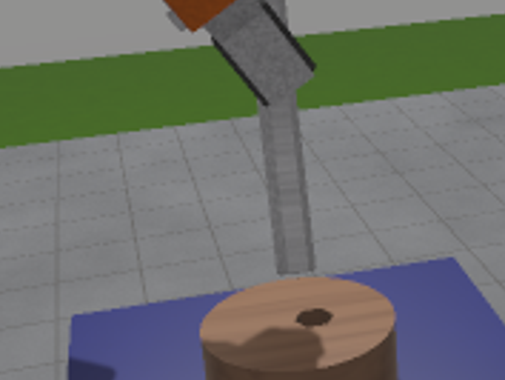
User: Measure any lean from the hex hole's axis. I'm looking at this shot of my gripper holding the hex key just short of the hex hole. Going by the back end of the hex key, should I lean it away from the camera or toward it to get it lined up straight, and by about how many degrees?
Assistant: Toward the camera, 22°
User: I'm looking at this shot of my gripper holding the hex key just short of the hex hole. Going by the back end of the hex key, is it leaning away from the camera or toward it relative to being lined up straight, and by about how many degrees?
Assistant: Away from the camera, 22°
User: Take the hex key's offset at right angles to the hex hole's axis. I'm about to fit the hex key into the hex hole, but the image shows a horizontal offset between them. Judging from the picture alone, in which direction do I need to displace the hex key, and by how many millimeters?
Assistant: Right, 3.0 mm.
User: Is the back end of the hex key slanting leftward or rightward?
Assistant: It slants leftward.
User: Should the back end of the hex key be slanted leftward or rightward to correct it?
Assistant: It should be slanted rightward.
